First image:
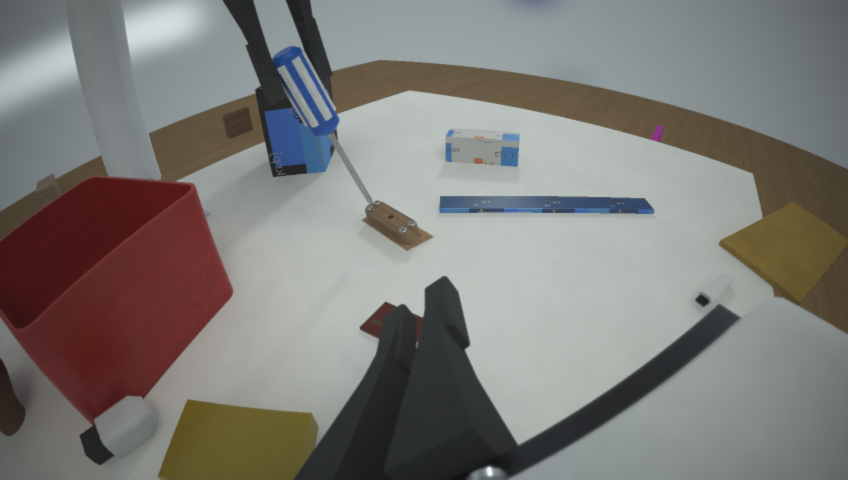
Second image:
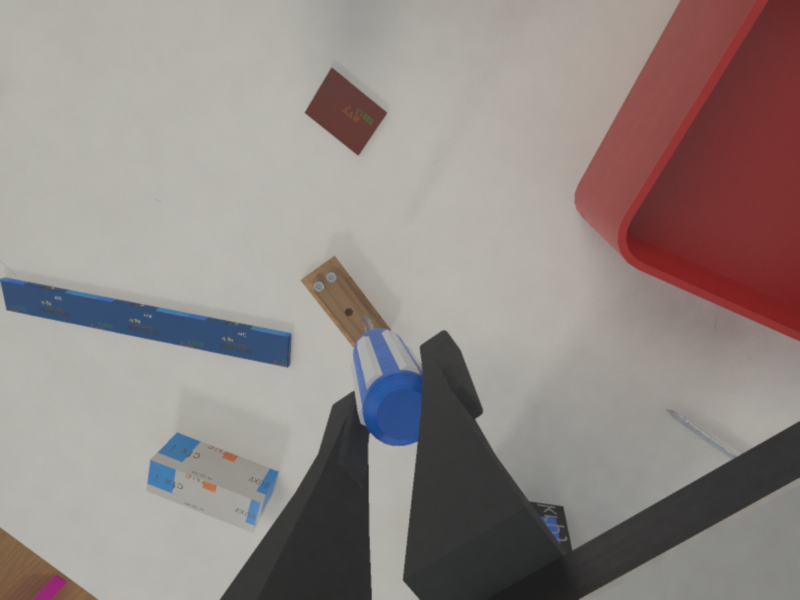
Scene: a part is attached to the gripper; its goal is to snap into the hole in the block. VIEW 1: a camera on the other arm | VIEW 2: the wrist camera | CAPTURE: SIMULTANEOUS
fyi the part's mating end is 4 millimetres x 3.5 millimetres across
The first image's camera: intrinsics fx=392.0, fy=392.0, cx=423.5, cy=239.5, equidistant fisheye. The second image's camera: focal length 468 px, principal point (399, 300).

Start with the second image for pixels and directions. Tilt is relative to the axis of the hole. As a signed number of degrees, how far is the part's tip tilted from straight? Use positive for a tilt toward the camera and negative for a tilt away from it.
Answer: -8°
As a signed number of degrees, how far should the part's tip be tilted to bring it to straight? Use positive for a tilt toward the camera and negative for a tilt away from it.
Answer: +8°
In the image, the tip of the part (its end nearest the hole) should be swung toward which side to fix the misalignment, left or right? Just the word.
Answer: right
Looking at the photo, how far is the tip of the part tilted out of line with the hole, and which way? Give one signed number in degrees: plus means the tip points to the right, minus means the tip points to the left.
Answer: -6°
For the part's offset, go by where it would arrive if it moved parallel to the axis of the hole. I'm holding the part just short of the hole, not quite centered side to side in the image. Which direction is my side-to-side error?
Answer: Rightward.
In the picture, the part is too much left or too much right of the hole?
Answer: Too much right
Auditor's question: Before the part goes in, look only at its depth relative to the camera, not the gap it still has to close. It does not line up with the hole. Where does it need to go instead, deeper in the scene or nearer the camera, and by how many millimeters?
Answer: Deeper in the scene, 4.8 mm
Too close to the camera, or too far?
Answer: Too close.
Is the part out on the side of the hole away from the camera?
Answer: No
